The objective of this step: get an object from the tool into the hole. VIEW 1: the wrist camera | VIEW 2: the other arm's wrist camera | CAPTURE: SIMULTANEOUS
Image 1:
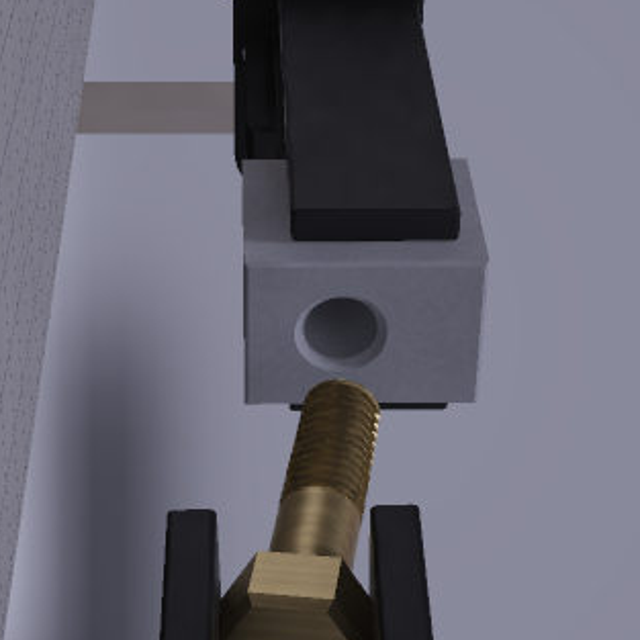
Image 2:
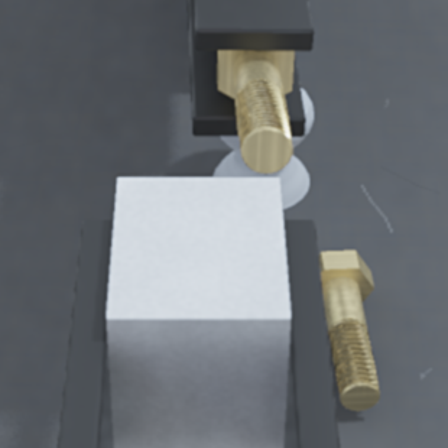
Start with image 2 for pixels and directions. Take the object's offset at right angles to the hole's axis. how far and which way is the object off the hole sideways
10 mm right
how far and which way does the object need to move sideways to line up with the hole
10 mm left
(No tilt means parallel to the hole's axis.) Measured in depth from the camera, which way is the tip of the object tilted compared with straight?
Toward the camera
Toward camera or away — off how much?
2 mm away from the camera.
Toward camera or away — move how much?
2 mm toward the camera.
